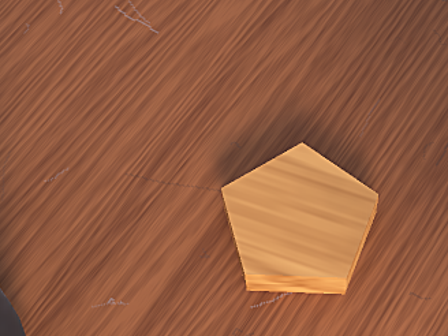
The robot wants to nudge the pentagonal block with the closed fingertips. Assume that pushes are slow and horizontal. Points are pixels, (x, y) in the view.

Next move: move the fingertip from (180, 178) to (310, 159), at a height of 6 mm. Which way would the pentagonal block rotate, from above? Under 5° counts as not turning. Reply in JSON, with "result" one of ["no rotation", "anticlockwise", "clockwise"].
{"result": "clockwise"}
